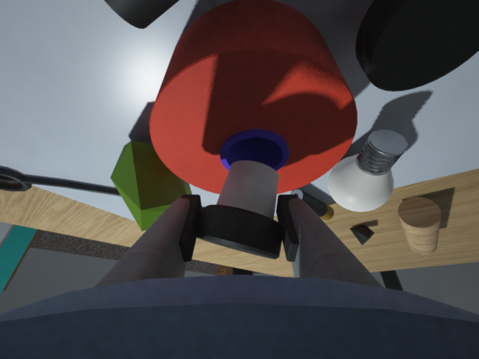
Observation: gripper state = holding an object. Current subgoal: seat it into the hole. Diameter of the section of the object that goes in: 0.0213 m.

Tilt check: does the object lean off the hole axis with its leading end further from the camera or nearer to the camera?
Nearer

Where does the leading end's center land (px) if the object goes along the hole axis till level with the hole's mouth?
(254, 163)

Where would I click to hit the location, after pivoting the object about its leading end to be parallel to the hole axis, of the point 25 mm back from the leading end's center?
(257, 235)

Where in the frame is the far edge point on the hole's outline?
(255, 173)

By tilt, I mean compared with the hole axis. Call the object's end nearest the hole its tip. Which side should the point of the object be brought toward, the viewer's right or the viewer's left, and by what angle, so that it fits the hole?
The viewer's left, 15°

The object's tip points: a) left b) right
b

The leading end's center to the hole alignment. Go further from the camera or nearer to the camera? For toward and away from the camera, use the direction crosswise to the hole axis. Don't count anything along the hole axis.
Nearer

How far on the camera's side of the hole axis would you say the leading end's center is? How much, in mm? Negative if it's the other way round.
-4

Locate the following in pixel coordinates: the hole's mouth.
(254, 157)

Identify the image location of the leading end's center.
(254, 172)

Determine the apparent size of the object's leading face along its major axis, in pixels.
49 px

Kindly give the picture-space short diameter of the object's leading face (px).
20 px
